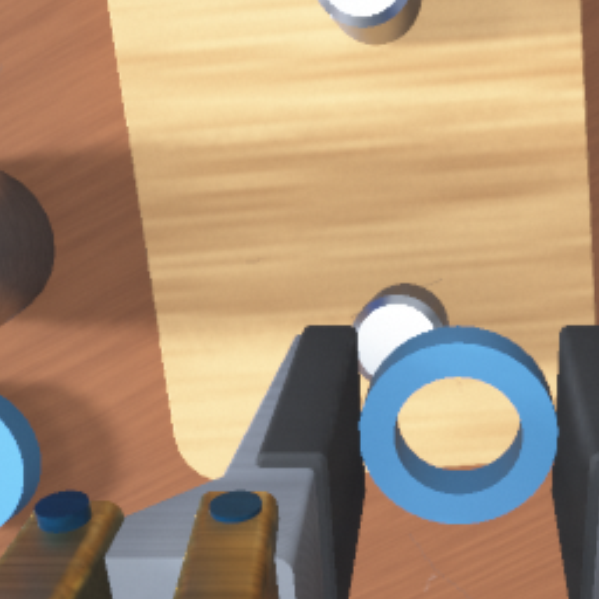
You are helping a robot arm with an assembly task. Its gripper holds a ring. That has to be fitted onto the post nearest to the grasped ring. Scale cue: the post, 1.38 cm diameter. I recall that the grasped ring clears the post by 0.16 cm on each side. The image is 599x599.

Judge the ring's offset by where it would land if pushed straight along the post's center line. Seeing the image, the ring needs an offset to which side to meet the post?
The left
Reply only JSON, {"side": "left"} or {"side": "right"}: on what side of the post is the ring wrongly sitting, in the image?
{"side": "right"}
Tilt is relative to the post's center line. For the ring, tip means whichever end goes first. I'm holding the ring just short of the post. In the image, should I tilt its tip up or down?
Down
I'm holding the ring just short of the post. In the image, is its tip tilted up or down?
Up
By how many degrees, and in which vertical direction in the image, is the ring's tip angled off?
10° up
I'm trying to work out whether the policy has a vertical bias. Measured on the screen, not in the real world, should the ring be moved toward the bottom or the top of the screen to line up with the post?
Top
